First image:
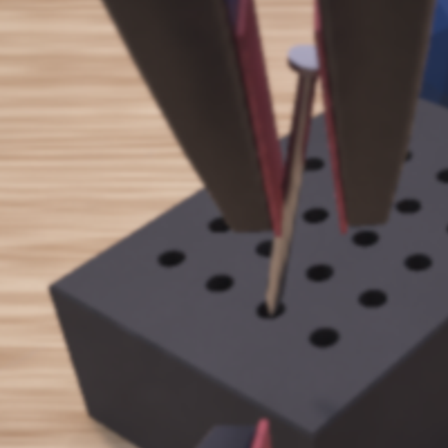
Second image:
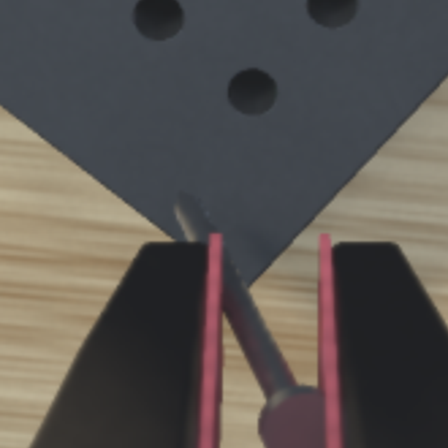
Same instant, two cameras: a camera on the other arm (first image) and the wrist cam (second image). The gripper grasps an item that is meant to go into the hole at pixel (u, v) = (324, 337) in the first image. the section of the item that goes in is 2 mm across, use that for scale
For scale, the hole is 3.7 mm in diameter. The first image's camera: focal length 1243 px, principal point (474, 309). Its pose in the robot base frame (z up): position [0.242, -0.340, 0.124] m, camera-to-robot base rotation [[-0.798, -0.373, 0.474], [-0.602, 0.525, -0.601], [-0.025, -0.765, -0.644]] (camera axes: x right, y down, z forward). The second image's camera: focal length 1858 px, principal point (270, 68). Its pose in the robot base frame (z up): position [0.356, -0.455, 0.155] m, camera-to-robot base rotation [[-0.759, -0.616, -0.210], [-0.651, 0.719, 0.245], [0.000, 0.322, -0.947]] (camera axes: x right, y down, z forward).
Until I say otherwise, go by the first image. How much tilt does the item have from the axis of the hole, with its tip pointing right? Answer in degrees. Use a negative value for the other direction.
-14
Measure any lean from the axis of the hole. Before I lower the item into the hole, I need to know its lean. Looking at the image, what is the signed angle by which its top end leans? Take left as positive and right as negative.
-14°
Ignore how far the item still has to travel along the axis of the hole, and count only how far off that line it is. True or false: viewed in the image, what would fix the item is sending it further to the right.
True
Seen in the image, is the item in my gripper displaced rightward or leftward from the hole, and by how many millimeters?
Leftward, 6 mm
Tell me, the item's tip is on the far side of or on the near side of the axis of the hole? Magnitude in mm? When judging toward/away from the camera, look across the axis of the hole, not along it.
4 mm to the near side
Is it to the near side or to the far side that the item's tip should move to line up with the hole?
Far side
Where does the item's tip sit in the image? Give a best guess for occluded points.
(271, 315)
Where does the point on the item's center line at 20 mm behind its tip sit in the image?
(293, 172)
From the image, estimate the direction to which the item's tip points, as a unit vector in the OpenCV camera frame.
[-0.22, 0.75, 0.63]
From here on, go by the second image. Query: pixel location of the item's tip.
(180, 192)
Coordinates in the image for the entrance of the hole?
(252, 93)
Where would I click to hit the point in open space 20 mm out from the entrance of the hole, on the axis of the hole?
(249, 196)
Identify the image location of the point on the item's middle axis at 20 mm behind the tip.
(244, 317)
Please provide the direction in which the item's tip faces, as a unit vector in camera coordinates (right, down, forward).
[-0.24, -0.32, 0.92]
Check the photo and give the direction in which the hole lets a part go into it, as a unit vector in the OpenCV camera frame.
[0.00, -0.32, 0.95]
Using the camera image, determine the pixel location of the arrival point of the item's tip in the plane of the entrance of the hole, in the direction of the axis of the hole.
(185, 152)
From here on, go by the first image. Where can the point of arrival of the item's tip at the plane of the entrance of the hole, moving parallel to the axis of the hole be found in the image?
(280, 366)
